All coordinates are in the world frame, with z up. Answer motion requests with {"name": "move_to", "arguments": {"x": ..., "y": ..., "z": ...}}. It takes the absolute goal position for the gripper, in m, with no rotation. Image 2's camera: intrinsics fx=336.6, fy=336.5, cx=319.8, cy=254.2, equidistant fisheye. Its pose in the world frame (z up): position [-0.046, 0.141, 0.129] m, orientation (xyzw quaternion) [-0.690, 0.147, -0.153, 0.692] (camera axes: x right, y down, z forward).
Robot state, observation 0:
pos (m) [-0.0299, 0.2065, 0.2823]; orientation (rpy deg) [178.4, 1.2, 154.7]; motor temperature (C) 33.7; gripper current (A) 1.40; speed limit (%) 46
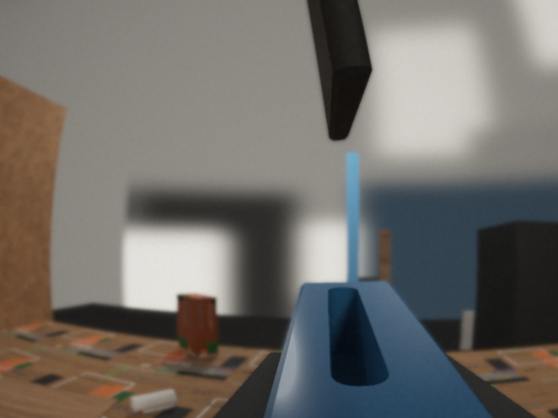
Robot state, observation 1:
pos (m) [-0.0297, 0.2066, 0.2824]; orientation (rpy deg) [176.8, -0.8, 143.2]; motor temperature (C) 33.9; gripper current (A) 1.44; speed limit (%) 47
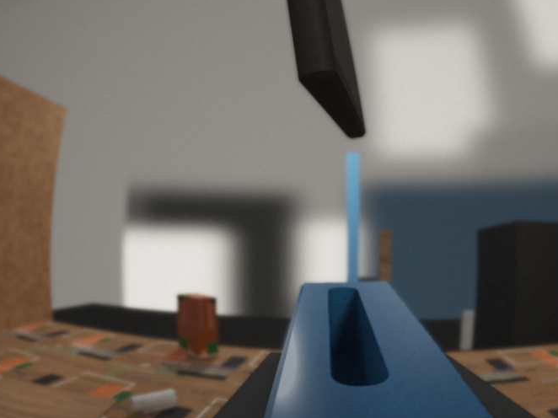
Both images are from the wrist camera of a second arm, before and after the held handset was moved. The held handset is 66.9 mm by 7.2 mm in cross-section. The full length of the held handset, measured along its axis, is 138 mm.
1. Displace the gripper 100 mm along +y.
{"name": "move_to", "arguments": {"x": -0.0297, "y": 0.3066, "z": 0.2824}}
